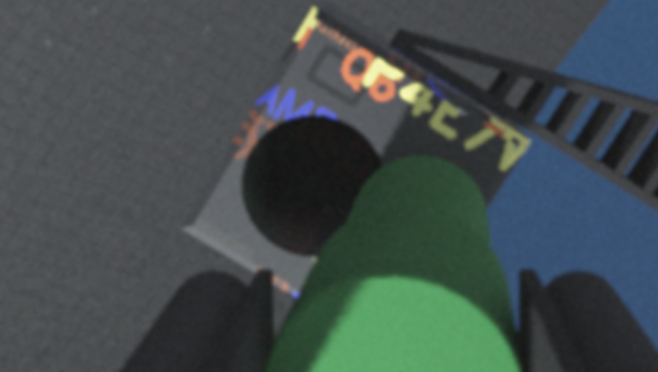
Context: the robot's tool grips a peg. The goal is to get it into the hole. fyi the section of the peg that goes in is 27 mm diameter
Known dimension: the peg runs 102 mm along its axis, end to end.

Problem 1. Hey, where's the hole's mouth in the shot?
(313, 186)

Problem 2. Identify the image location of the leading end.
(420, 222)

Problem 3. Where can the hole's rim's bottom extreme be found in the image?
(314, 257)

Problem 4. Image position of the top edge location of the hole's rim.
(312, 114)

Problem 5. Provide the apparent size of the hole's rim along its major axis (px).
145

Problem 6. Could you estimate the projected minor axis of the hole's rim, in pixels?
141

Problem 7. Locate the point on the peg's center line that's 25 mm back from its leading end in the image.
(415, 250)

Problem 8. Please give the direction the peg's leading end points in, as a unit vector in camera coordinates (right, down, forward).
[0.05, -0.17, 0.98]

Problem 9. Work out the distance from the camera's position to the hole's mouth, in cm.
23.2 cm

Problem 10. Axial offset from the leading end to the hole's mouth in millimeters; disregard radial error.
Hard to tell when looking along the axis: probably 0 to 13 mm. A side view would settle it.

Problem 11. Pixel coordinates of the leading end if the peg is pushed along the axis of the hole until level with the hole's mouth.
(420, 221)

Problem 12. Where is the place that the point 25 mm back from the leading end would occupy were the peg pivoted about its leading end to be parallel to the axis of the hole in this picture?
(423, 250)

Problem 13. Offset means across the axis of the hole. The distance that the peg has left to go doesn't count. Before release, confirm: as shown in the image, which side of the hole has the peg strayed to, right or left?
Right

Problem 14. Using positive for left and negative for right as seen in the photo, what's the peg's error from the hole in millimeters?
-21.3 mm

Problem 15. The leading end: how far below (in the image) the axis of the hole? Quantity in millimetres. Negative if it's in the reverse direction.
7.1

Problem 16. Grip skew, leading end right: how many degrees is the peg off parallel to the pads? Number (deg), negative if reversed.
3

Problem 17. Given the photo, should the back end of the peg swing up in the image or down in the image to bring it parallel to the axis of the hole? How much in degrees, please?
0°

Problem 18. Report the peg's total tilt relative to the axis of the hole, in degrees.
3
